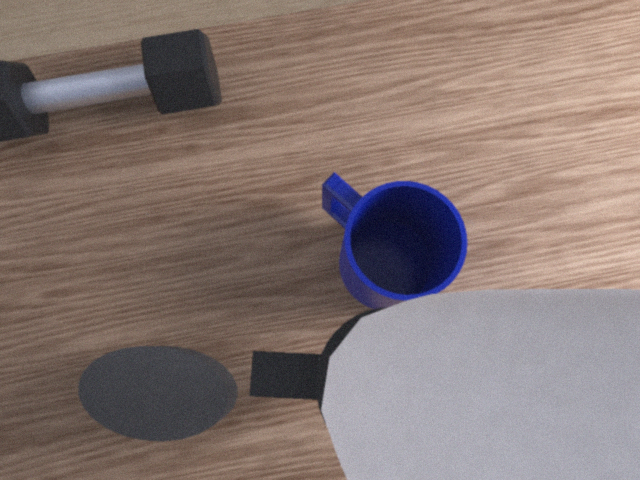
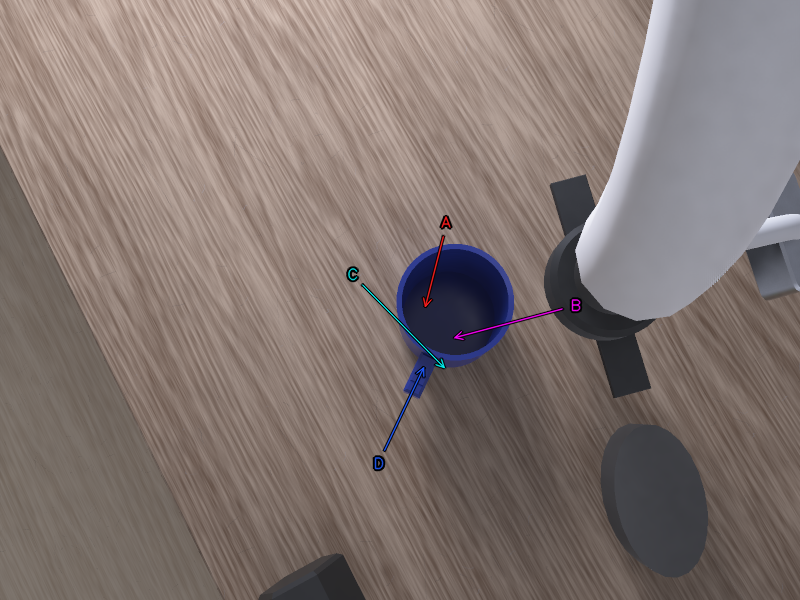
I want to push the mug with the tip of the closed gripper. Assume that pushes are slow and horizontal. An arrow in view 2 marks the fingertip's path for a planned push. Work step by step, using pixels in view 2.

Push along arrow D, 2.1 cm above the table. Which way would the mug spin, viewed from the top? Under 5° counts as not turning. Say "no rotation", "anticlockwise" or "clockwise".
Center of mass: (447, 319)
Path: (384, 450) to (423, 367)
Looking along the push, its line passes 0.1 cm left of the center of mass.
That leaves almost no lever to turn it.
Answer: no rotation
